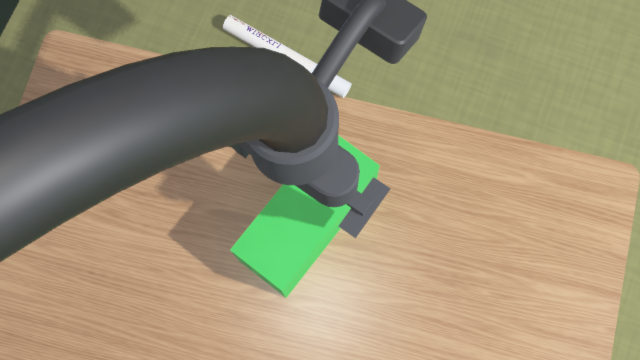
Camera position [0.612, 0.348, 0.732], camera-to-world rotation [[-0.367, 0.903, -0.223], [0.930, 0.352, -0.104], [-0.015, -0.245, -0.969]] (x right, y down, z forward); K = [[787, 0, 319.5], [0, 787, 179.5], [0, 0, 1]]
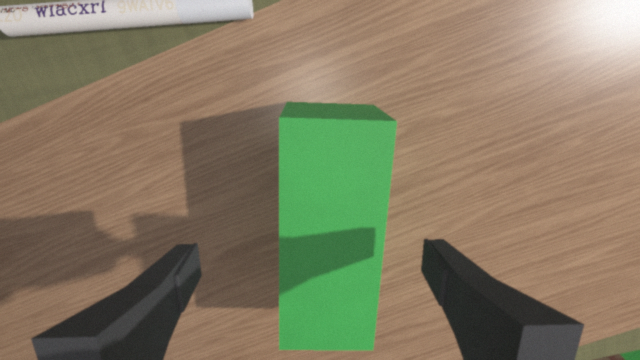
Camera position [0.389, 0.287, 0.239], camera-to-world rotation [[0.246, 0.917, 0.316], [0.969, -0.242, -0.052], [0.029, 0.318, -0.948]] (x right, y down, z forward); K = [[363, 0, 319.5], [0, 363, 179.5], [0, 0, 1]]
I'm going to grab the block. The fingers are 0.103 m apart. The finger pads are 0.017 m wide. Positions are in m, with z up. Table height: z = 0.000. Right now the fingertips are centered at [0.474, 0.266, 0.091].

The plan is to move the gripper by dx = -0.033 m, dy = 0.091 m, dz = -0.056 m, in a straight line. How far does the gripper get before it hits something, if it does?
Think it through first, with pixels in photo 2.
Path of the gripper's tip: [311, 257] to [452, 120]
Height above the table: 0.091 m to 0.035 m
After 0.051 m, a finger hits the block at [279, 204].
Answer: About 0.051 m
